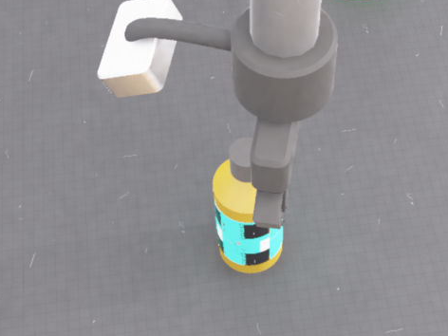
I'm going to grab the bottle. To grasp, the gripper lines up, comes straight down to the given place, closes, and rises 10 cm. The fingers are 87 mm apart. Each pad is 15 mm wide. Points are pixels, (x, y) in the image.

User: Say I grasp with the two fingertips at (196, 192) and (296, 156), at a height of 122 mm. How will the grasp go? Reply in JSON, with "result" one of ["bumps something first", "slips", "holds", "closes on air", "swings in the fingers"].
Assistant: {"result": "holds"}
